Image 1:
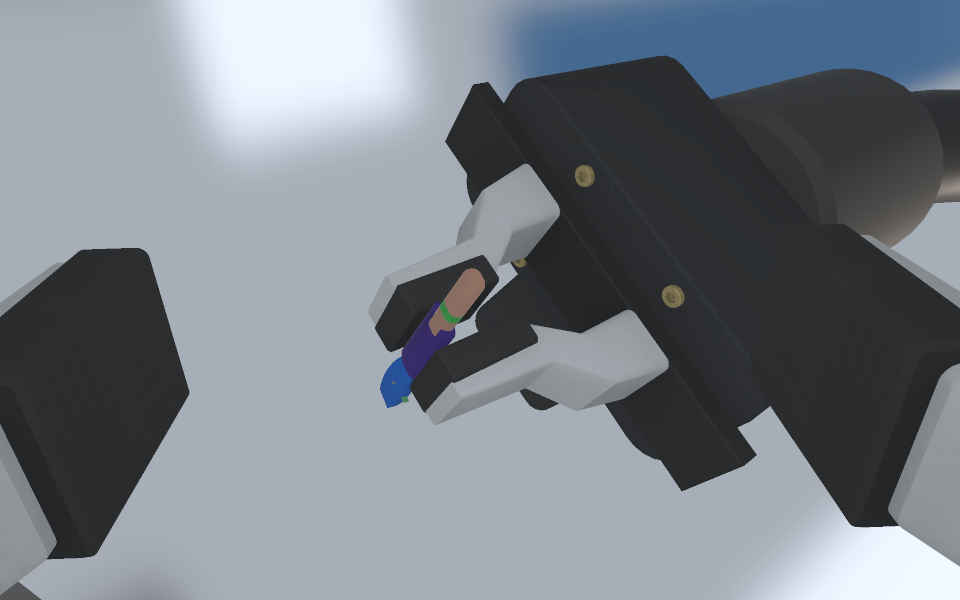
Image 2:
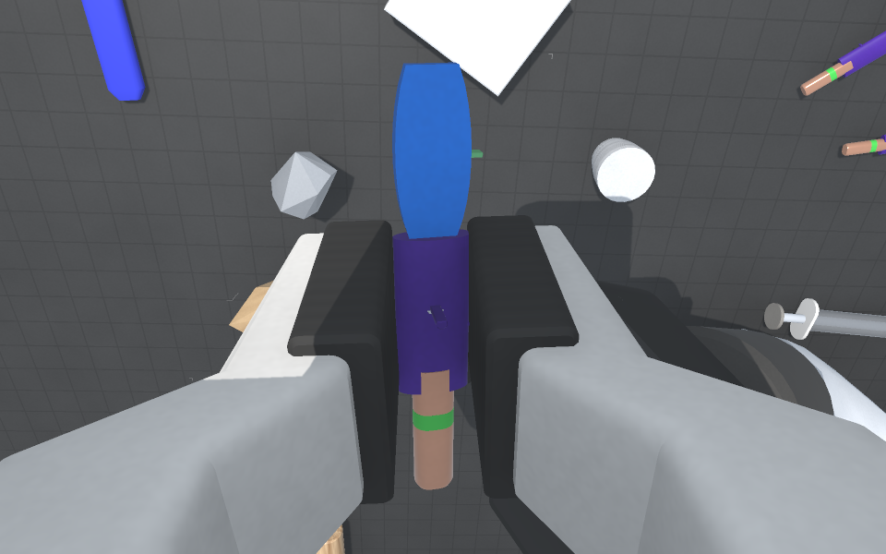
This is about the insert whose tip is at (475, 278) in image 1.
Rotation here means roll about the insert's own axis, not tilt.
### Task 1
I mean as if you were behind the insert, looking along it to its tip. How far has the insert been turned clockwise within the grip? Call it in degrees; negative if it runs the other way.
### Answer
-10
